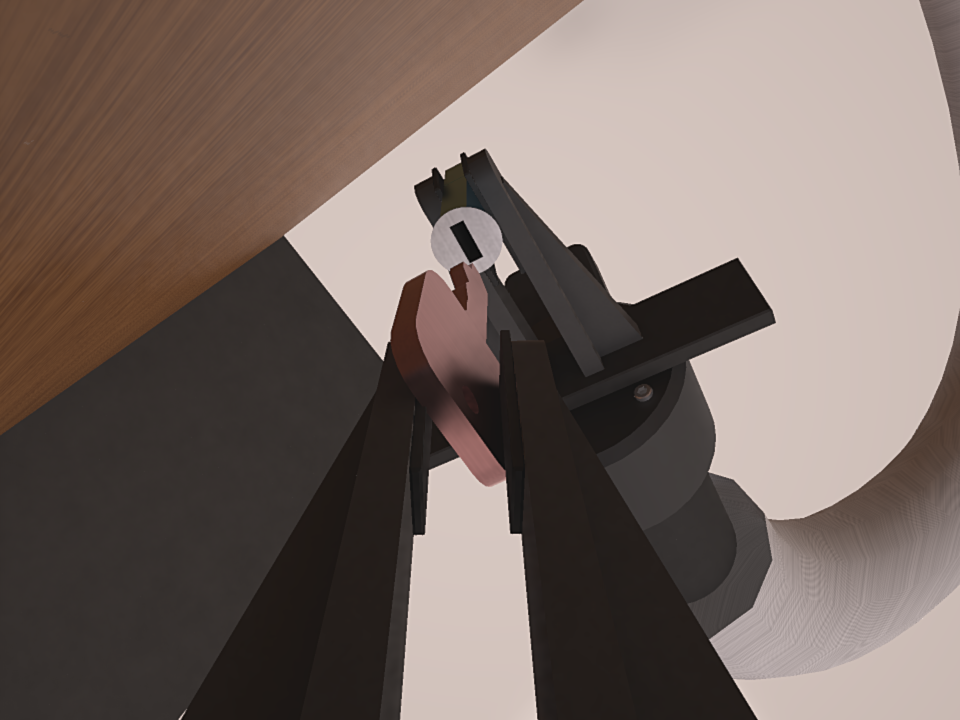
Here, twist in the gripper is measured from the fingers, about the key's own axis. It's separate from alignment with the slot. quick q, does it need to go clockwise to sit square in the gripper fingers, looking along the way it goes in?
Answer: yes
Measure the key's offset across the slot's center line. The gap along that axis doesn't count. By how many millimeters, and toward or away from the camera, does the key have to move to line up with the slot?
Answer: 0.6 mm away from the camera.
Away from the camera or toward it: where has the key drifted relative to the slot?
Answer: Toward it
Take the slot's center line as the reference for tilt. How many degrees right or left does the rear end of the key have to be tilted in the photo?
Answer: 2° right.
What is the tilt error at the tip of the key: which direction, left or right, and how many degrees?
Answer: Right, 2°
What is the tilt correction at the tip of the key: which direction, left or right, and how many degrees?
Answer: Left, 2°
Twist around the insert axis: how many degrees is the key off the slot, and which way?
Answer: 3°, counterclockwise
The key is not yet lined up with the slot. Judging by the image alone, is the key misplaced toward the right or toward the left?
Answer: Toward the right
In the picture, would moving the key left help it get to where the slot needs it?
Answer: Yes
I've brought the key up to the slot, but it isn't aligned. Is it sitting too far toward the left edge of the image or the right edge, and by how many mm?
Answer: The right edge, 0.6 mm
